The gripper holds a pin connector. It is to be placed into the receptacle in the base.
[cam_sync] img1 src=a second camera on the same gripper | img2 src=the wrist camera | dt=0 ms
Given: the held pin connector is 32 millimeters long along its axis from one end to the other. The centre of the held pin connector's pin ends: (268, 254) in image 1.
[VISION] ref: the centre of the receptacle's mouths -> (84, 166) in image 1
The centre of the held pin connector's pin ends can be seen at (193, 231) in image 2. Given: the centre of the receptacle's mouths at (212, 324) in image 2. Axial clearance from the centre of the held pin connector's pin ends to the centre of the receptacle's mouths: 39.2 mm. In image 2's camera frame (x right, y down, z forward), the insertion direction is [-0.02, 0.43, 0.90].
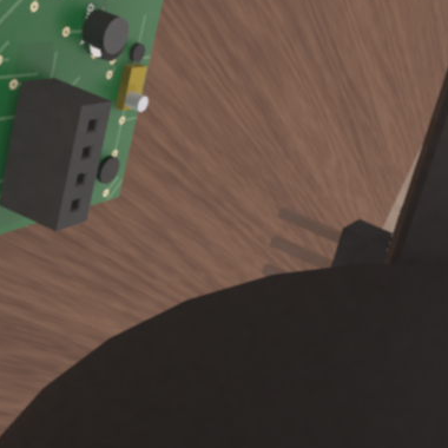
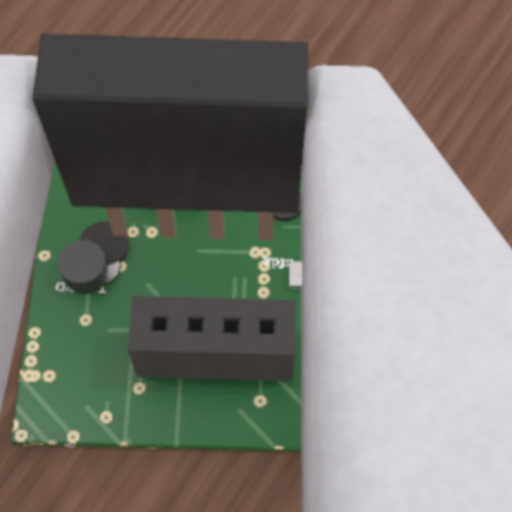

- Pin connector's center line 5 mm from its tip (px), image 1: (295, 266)
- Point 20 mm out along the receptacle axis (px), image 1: (180, 207)
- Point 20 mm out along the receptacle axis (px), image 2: (206, 270)
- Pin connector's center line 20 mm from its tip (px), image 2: (181, 140)
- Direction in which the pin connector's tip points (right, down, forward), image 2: [-0.03, 0.41, 0.91]
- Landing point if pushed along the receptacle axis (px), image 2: (209, 349)
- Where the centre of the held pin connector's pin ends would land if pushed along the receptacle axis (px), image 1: (70, 167)
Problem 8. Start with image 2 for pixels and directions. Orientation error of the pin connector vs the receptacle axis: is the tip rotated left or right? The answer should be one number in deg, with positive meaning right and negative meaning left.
0
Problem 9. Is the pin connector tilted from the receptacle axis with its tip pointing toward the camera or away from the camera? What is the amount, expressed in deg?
1° away
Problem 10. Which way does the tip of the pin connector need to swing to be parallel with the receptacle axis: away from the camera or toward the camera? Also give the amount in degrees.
1° toward
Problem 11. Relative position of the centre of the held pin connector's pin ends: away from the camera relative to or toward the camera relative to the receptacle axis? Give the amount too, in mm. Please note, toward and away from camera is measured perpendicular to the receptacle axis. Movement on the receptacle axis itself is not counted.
3.5 mm toward
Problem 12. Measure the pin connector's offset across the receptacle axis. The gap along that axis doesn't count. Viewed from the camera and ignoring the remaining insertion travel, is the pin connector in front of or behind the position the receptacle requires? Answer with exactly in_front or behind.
in_front
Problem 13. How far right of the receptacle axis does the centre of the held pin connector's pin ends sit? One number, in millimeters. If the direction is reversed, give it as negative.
-0.9
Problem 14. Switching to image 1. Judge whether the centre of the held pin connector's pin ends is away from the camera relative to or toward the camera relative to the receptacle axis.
Toward
